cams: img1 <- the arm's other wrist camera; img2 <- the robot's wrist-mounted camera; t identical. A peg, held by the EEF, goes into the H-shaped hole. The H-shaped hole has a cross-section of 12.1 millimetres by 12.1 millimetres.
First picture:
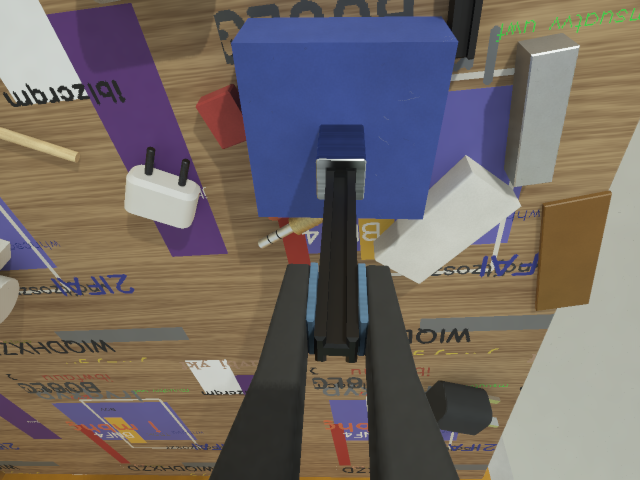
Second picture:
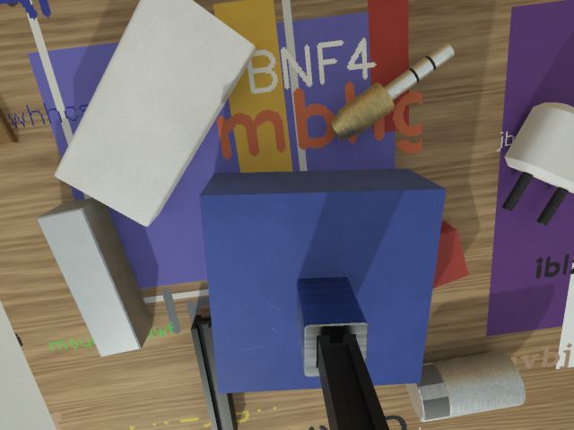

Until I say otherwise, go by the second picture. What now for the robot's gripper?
It's lined up and straight, so push it straight in.
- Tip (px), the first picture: (340, 181)
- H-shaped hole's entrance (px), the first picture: (340, 180)
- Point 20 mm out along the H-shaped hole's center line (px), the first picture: (340, 212)
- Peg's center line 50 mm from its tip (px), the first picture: (338, 273)
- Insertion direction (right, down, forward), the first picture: [0.05, -0.68, 0.74]
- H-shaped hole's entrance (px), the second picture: (335, 351)
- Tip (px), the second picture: (336, 350)
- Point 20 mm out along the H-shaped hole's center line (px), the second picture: (350, 404)
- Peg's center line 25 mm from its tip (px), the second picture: (355, 421)
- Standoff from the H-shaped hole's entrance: 0.2 mm
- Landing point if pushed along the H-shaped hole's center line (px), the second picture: (335, 350)
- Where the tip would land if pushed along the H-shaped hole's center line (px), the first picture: (340, 181)
